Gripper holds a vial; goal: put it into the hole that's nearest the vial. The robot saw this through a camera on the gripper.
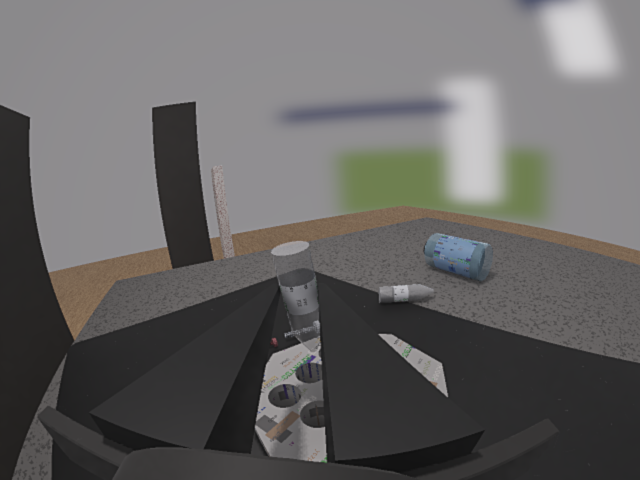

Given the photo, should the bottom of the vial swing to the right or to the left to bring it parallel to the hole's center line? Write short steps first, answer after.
Bottom at (313, 349)
50 mm back along its center line: (299, 288)
If it were straight, that would be at (306, 285)
The difference has a component of 7.5 px to the left
At about 1.66 px/mm, that's 7.5 / 1.66 = 4.5 mm
Its tail end leans asin(4.5 / 50) = 5° that way, so its bottom points to the right
=> Left
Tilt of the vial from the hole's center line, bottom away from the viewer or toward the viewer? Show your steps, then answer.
If it were straight, the vial would be seen about 51° from end-on
It's seen about 49° from end-on
Its tail end leans 51 - 49 = 2° toward the viewer, so its bottom points away from the viewer
=> Away
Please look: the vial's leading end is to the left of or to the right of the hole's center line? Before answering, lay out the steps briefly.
Bottom at (313, 349), hole at (310, 372)
Gap along the axis ≈ 22.3 mm
Pushed straight in, it lands at (316, 372)
Its miss has a component of 6.0 px to the right
Scale that way ≈ 1.36 px/mm
Offset = 6.0 / 1.36 = 4.4 mm
=> Right
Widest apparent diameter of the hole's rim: 31 px
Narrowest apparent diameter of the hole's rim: 20 px
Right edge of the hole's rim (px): (325, 370)
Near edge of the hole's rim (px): (311, 383)
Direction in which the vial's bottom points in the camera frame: [0.17, 0.94, 0.30]
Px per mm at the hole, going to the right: 1.4
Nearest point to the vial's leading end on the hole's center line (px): (307, 350)
